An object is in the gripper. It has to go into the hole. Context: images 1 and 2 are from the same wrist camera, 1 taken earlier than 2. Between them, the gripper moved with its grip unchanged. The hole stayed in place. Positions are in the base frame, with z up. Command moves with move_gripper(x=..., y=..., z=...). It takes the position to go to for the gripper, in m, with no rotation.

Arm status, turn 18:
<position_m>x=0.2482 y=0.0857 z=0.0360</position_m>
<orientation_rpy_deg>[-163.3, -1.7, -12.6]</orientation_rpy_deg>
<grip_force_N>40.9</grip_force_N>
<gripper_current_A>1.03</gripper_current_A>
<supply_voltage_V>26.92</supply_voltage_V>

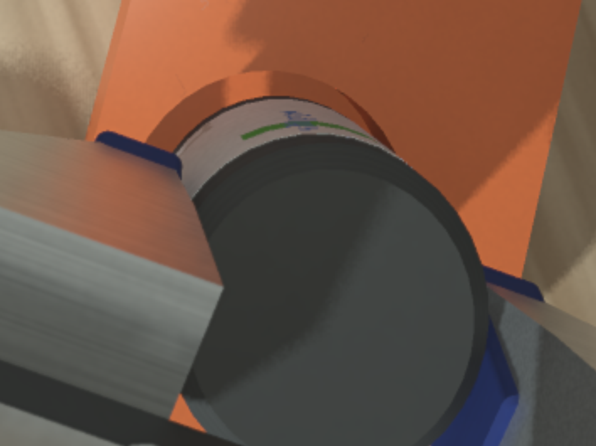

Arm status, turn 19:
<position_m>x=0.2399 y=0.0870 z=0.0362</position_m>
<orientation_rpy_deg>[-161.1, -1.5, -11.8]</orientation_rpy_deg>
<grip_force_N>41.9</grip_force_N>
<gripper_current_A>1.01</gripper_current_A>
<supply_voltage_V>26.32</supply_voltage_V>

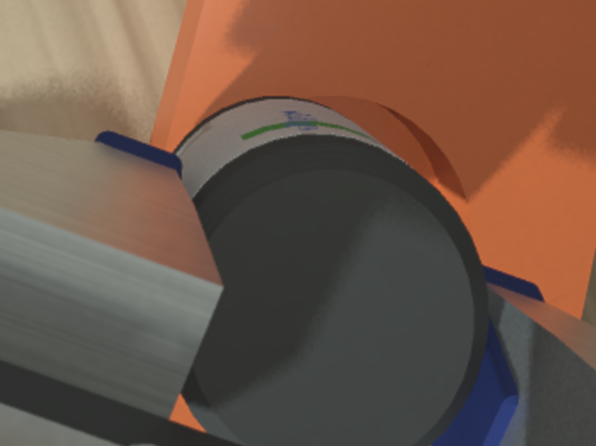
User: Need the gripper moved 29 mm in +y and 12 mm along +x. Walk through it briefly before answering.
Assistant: Now at x=0.2399 y=0.0870 z=0.0362
Move by x=0.0120 y=0.0290 z=0.0000
x: 0.2399 + 0.0120 = 0.2519
y: 0.0870 + 0.0290 = 0.1160
z: 0.0362 + 0.0000 = 0.0362
Answer: move_gripper(x=0.2519, y=0.1160, z=0.0362)

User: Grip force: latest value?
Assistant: 41.9 N
